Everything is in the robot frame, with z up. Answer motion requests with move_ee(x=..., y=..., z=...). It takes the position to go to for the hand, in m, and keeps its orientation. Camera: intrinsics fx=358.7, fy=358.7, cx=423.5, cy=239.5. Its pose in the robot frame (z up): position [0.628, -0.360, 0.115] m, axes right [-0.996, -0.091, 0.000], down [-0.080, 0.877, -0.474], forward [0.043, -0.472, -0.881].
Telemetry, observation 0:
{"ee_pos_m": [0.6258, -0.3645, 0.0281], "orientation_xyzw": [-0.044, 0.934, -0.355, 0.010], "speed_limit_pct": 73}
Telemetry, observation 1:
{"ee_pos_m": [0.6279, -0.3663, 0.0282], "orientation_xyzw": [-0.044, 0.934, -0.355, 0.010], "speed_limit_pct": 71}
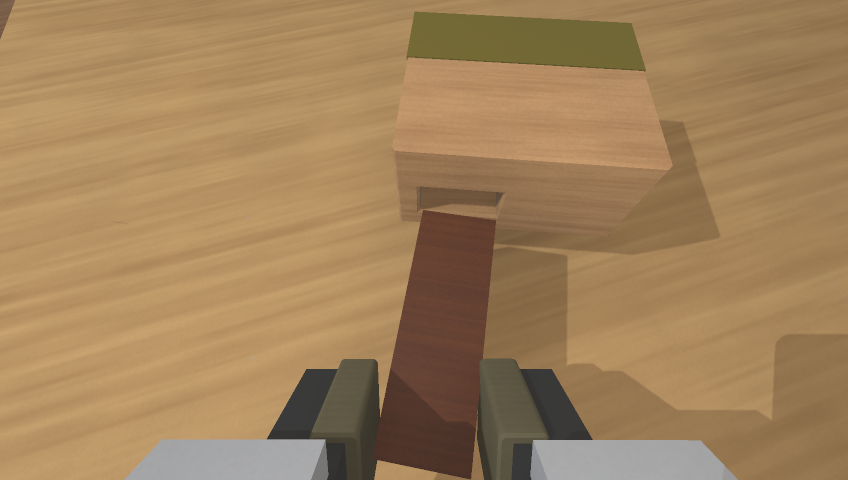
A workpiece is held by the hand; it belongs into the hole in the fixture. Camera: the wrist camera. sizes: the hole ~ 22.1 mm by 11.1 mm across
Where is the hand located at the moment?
[0.6279, -0.3663, 0.0282]

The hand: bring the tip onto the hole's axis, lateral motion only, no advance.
move_ee(x=0.6279, y=-0.3663, z=0.0300)
